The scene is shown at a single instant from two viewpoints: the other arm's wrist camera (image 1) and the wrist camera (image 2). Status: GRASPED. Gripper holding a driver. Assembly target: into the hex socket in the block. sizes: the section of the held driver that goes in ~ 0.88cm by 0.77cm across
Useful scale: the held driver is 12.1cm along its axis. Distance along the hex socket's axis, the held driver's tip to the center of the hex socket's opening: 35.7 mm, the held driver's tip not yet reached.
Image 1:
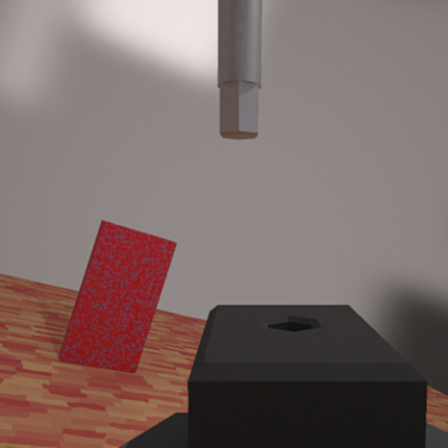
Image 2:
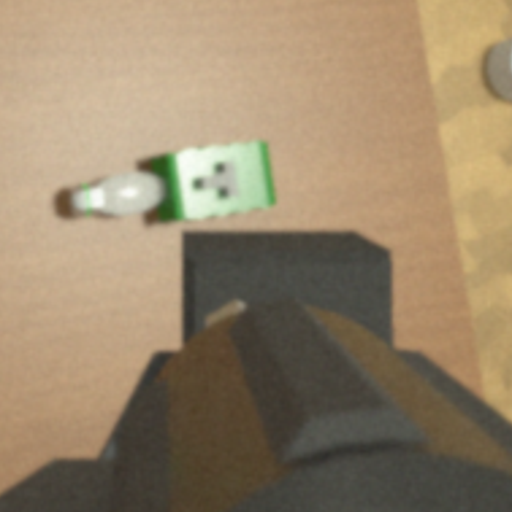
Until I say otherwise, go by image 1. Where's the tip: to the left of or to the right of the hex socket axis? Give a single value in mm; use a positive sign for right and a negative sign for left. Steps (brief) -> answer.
Tip at (238, 137), hex socket at (290, 323)
Gap along the axis ≈ 35.7 mm
Pushed straight in, it lands at (239, 310)
Its miss has a component of 51.8 px left
Scale that way ≈ 5.06 px/mm
Offset = 51.8 / 5.06 = 10.2 mm
So: -10.2

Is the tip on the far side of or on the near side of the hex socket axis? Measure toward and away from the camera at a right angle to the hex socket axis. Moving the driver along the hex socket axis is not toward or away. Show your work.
Tip at (238, 137), hex socket at (290, 323)
Gap along the axis ≈ 35.7 mm
Pushed straight in, it lands at (239, 310)
Its miss has a component of 12.2 px to the far side
Scale that way ≈ 1.22 px/mm
Offset = 12.2 / 1.22 = 10.0 mm
So: far side

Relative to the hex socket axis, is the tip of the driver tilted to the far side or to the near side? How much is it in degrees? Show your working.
If it were straight, the driver would be seen about 98° from end-on
It's seen about 98° from end-on
Its tail end leans 98 - 98 = 0°
So: 0°

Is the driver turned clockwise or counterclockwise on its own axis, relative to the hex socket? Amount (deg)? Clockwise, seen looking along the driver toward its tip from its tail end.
0°
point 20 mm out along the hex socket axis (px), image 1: (291, 215)
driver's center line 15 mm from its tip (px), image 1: (239, 61)
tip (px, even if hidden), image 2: (236, 334)
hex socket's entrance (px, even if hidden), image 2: (290, 370)
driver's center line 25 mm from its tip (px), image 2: (248, 366)
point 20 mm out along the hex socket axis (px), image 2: (302, 395)
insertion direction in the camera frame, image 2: [-0.01, 0.13, 0.99]
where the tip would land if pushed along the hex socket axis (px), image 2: (225, 300)
